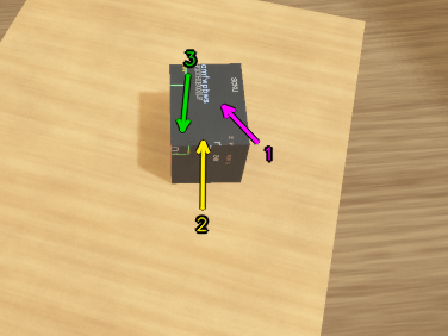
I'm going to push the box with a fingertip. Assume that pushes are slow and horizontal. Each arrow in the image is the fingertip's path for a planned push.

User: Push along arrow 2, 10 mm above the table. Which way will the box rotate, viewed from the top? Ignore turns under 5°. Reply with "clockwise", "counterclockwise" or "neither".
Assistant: neither
